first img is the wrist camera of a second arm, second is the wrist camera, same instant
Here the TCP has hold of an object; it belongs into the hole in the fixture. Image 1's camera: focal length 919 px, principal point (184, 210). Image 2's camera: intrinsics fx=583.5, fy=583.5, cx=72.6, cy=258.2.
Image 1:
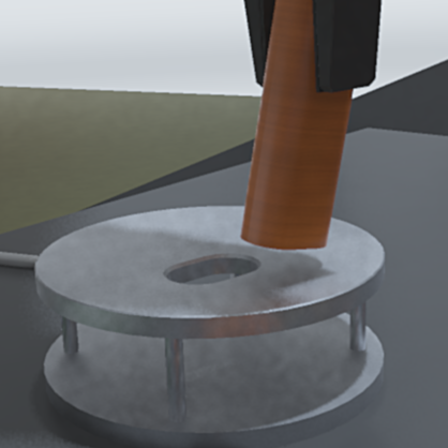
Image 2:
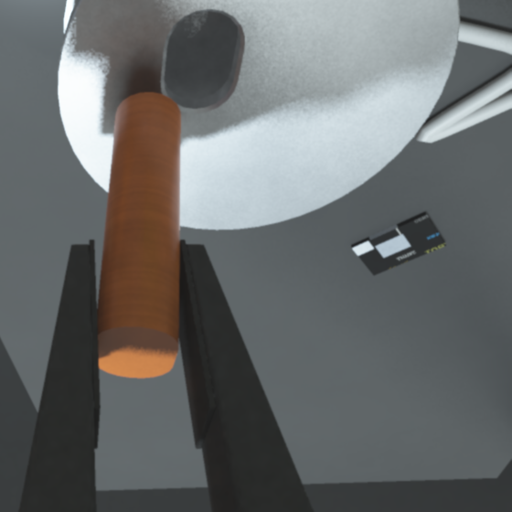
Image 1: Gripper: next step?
Swing the object's tail end 10° left and 4° towards the camera, pivoting on its tip. Shift the object 21.1 mm left and 1.3 mm away from the camera. Then push it straight in.
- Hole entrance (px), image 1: (212, 268)
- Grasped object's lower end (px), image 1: (283, 240)
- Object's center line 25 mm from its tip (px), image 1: (297, 156)
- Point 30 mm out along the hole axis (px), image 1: (208, 169)
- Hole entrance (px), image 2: (201, 65)
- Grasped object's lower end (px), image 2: (146, 129)
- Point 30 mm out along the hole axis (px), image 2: (214, 128)
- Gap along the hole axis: 8.4 mm
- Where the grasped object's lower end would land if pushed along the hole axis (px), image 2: (145, 113)
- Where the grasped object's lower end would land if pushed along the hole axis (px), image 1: (284, 267)

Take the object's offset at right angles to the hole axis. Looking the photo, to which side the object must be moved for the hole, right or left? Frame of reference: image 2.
Right
